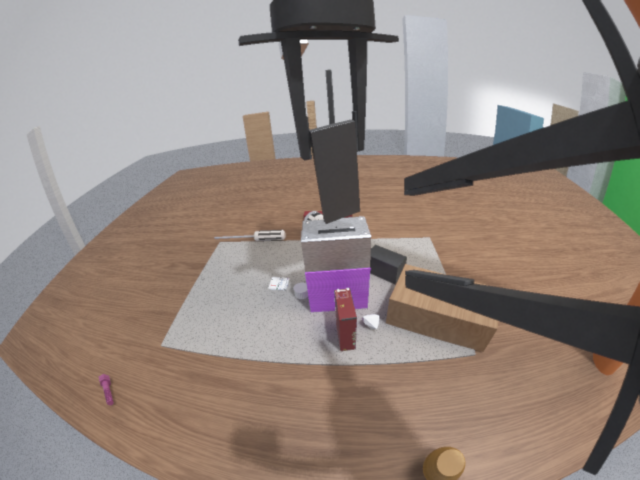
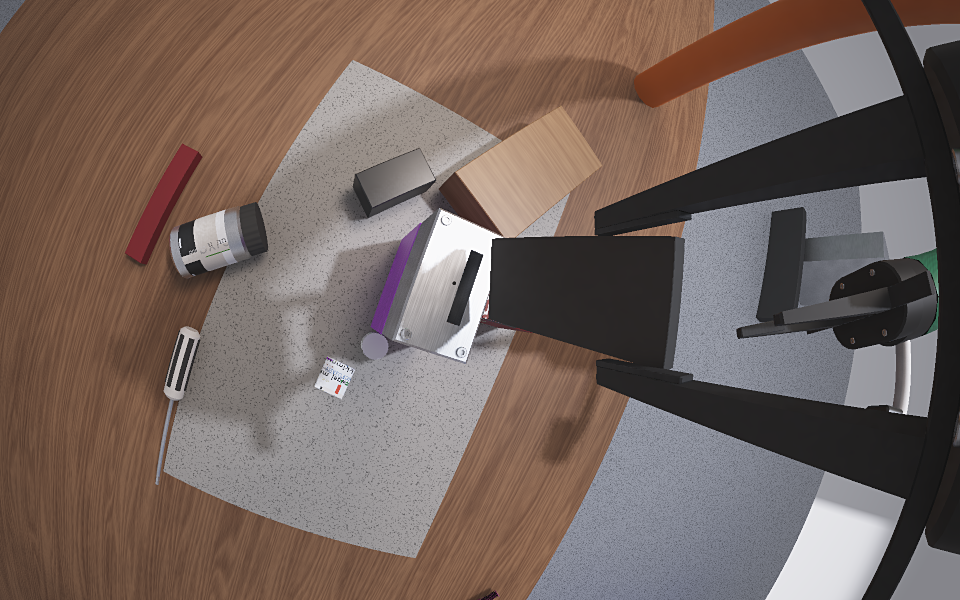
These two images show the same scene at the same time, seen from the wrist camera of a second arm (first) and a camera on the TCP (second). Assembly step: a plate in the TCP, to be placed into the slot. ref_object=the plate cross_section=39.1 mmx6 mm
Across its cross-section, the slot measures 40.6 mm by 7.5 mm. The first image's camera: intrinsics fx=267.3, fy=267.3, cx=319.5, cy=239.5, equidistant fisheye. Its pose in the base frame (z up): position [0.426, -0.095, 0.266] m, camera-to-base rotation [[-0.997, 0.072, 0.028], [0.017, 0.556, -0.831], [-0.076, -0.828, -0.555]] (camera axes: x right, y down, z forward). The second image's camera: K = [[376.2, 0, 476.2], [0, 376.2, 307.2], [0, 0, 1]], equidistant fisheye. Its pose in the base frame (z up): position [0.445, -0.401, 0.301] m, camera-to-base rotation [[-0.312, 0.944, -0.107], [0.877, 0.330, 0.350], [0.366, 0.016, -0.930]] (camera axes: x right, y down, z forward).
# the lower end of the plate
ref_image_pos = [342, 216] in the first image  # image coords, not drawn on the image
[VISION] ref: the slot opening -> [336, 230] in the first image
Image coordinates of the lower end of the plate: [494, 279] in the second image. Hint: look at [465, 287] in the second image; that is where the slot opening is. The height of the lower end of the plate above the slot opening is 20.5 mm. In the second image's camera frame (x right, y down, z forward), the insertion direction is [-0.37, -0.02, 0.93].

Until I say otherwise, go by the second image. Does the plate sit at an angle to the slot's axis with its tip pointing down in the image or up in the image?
Up

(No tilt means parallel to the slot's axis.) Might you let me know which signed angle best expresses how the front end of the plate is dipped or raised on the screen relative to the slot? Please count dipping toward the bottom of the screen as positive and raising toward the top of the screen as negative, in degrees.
-8°

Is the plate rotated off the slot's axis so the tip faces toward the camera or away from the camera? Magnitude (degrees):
Toward, 8°

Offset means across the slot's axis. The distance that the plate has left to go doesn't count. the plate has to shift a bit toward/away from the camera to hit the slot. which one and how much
toward, 8 mm

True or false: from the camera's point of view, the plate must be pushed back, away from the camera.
False

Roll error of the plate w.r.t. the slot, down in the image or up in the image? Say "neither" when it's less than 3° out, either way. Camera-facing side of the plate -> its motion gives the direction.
Down

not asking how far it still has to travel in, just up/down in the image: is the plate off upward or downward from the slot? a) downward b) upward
b
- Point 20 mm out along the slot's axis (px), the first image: [335, 214]
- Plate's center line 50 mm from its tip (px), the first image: [337, 174]
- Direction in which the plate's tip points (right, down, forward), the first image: [0.13, 0.71, 0.69]
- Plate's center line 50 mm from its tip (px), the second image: [566, 288]
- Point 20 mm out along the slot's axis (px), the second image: [479, 286]
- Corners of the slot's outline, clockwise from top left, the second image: [471, 249], [483, 254], [459, 326], [446, 321]
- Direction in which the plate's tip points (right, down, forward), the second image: [-0.50, -0.13, 0.86]
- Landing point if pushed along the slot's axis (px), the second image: [479, 281]
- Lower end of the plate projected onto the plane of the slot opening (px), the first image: [342, 233]

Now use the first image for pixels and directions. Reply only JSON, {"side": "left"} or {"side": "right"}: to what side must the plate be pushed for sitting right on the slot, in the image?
{"side": "left"}

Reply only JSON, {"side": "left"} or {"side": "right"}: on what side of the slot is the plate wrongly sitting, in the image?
{"side": "right"}

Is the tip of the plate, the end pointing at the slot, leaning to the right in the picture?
Yes

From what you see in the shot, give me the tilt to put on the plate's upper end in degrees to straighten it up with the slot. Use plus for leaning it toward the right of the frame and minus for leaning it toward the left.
3°
